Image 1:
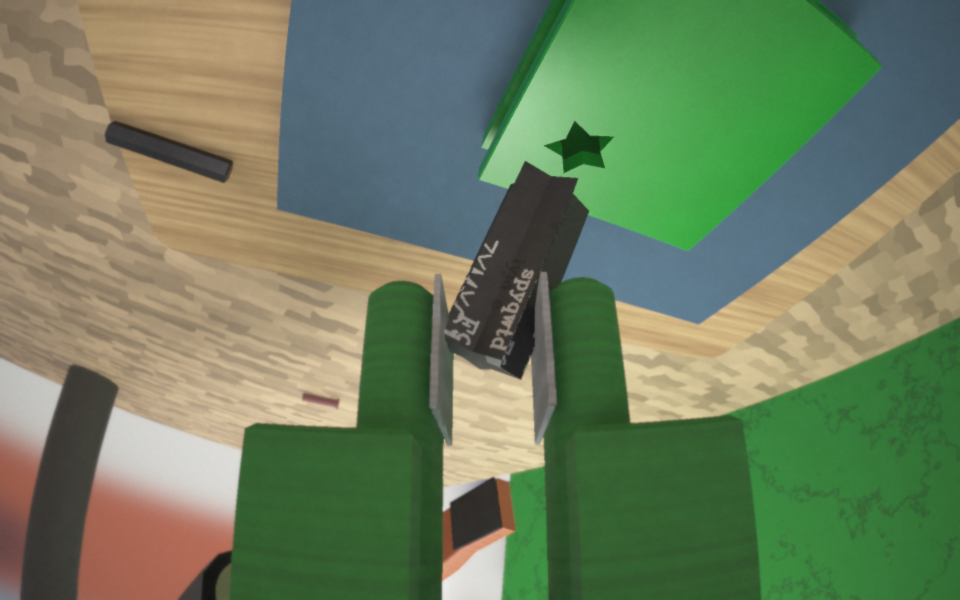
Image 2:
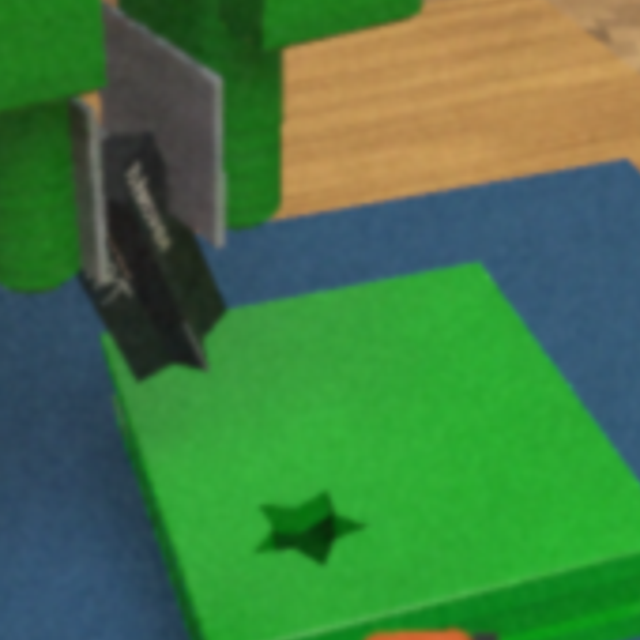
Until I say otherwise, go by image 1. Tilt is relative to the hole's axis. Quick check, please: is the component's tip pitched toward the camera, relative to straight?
Yes
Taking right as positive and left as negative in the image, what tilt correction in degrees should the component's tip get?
-21°
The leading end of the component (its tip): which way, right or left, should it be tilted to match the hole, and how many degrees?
Left, 21°
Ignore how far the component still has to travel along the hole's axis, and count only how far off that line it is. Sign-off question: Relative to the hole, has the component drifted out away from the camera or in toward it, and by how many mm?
In toward the camera, 15 mm
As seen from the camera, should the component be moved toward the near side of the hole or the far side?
far
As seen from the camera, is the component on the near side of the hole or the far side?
near
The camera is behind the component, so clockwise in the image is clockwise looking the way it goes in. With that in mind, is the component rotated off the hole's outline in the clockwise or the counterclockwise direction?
It's rotated off in the counterclockwise direction.
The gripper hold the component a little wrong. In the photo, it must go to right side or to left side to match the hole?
Right side
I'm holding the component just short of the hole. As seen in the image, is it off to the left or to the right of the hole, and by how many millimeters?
To the left, 6 mm
